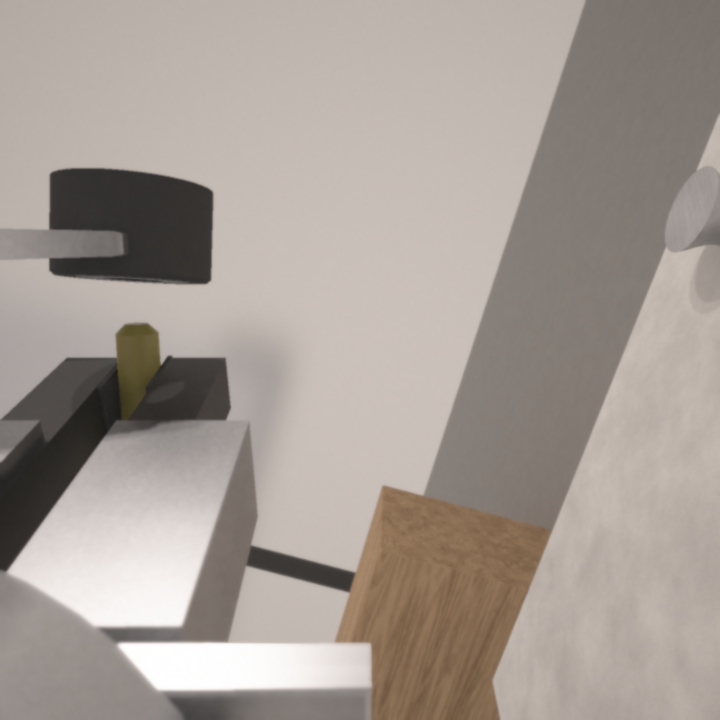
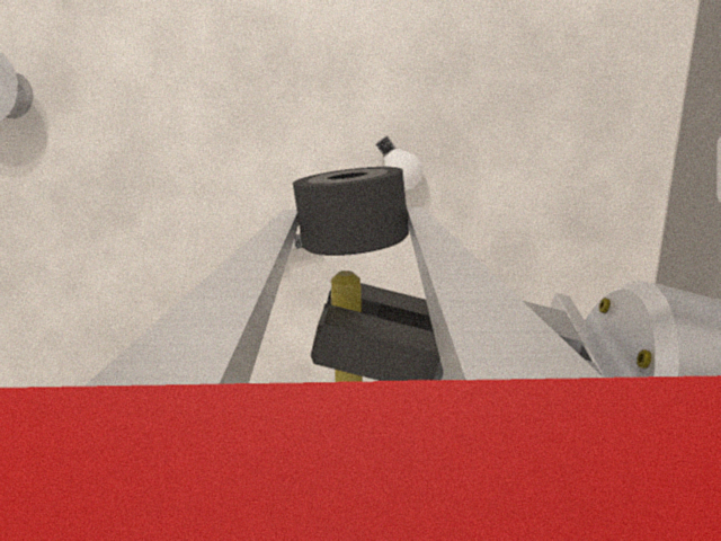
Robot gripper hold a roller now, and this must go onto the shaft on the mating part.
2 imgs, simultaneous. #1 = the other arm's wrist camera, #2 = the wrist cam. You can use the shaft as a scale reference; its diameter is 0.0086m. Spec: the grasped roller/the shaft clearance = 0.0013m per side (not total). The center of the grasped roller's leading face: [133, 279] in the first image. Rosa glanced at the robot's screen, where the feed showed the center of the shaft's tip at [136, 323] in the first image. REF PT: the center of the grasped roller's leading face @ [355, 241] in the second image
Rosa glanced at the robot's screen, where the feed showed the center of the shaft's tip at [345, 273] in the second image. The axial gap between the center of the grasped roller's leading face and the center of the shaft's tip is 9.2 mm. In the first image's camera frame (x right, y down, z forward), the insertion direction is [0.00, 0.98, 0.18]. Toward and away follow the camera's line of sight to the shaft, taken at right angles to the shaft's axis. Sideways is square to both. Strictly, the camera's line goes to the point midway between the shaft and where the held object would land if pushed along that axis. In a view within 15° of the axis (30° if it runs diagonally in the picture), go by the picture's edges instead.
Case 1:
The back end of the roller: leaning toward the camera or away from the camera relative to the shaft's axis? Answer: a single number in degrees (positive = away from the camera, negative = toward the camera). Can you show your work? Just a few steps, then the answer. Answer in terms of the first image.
If it were straight, the roller would be seen about 88° from end-on
It's seen about 92° from end-on
Its back end leans 92 - 88 = 4° away from the camera, so its leading end points toward the camera
Final answer: 4
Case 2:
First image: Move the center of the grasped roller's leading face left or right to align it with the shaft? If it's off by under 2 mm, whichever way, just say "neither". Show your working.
Leading end at [133, 279], shaft at [136, 323]
Gap along the axis ≈ 9.2 mm
Pushed straight on, it lands at [136, 325]
Its miss has a component of 0.2 px right
Scale that way ≈ 5.18 px/mm
Offset = 0.2 / 5.18 = 0.0 mm
Final answer: neither
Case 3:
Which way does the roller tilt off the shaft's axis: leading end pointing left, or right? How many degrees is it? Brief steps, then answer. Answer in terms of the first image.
Leading end at [133, 279]
10 mm back along its center line: [134, 229]
If it were straight, that would be at [129, 229]
The difference has a component of 4.4 px right
At about 5.37 px/mm, that's 4.4 / 5.37 = 0.8 mm
Its back end leans asin(0.8 / 10) = 5° that way, so its leading end points left
Final answer: Left, 5 deg
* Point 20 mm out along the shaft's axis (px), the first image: [129, 225]
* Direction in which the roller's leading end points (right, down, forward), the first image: [-0.05, 1.00, 0.08]
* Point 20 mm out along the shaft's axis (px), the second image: [343, 204]
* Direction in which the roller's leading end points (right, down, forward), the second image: [0.12, 0.95, 0.29]
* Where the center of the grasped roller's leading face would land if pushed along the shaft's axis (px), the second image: [356, 271]
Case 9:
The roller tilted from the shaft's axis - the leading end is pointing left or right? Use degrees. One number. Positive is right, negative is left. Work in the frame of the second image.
5
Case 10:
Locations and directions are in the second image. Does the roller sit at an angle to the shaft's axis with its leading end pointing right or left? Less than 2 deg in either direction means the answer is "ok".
Right
